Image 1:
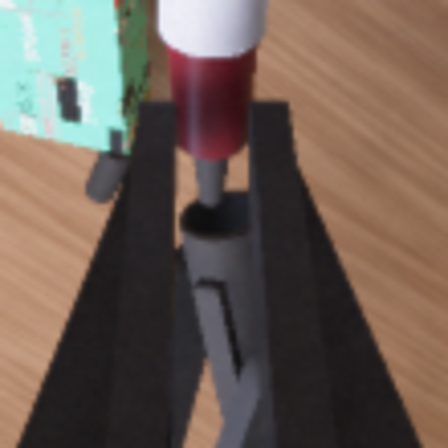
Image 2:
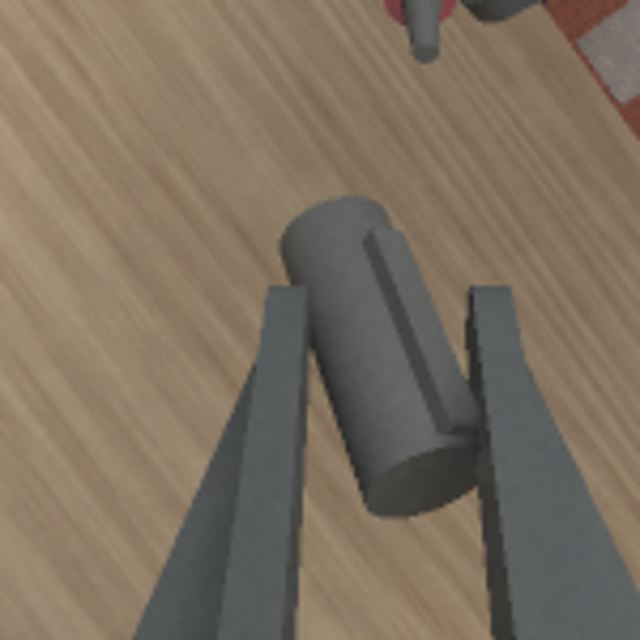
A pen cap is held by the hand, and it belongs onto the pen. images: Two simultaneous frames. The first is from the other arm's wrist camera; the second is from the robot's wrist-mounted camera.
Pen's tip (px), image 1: [210, 196]
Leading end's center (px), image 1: [223, 212]
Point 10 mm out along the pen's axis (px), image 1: [210, 251]
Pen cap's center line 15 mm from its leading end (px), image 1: [239, 293]
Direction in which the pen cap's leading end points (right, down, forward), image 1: [-0.18, -0.90, -0.39]
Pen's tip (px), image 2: [425, 53]
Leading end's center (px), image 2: [333, 234]
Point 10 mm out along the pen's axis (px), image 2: [430, 109]
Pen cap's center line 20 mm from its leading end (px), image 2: [384, 369]
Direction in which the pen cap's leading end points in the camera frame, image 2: [-0.30, -0.72, 0.62]
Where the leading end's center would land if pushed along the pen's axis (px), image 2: [332, 122]
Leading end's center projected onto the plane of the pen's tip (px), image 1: [225, 114]
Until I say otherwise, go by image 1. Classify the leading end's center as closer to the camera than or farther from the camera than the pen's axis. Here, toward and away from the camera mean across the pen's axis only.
Farther
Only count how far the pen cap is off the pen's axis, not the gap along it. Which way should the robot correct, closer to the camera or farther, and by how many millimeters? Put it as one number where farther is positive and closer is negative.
-16.5 mm
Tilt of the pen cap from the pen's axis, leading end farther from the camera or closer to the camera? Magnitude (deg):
12° farther
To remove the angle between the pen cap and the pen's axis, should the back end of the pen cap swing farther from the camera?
Yes
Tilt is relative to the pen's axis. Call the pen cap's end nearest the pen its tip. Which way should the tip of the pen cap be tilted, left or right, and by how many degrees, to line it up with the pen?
Right, 11 degrees
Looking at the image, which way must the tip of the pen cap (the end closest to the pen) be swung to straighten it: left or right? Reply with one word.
right
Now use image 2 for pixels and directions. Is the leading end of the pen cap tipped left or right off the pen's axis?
Left
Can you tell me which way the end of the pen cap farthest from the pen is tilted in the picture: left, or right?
Right
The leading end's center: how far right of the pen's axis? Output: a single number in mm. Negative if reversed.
-12.3
